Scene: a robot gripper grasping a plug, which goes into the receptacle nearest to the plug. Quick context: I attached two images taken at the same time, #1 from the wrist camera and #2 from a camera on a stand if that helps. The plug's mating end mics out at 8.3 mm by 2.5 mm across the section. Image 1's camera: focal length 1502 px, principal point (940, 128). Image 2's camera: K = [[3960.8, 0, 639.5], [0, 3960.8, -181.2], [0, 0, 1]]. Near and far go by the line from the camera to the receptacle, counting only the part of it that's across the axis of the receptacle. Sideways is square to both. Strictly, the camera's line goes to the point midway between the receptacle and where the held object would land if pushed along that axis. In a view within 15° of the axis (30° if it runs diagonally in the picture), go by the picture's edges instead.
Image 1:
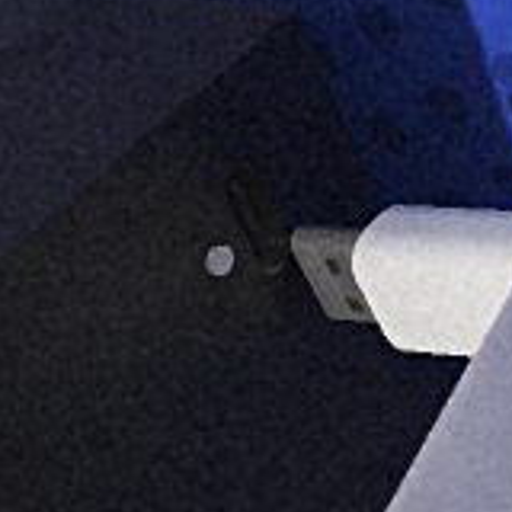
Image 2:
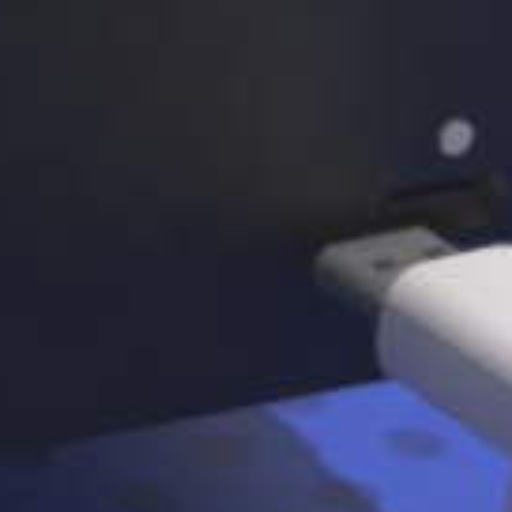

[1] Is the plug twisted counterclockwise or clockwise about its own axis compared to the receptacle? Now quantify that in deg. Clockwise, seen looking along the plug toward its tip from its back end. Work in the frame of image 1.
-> 0 degrees
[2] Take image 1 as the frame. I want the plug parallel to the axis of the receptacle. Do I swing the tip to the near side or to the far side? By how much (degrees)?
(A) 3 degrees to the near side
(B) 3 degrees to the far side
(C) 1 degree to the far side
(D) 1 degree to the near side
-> A
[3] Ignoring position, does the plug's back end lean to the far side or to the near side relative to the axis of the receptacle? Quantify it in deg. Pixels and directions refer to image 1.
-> near side, 3 degrees
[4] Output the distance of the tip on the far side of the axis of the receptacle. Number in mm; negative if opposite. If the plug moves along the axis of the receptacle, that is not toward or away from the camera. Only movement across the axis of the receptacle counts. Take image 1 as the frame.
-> 5
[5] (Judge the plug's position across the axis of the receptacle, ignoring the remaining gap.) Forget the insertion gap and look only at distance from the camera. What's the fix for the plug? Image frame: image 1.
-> Move it toward the camera.
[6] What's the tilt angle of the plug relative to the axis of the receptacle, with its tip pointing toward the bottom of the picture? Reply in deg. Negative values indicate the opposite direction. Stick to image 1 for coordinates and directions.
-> 3
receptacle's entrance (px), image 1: (258, 219)
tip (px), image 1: (318, 272)
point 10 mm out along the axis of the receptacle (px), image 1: (378, 235)
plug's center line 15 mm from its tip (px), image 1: (489, 284)
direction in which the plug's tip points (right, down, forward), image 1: [-0.94, -0.02, 0.34]
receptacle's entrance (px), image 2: (442, 207)
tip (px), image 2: (368, 255)
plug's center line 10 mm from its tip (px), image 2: (483, 330)
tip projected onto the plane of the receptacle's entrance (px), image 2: (353, 243)
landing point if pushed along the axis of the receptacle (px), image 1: (300, 269)
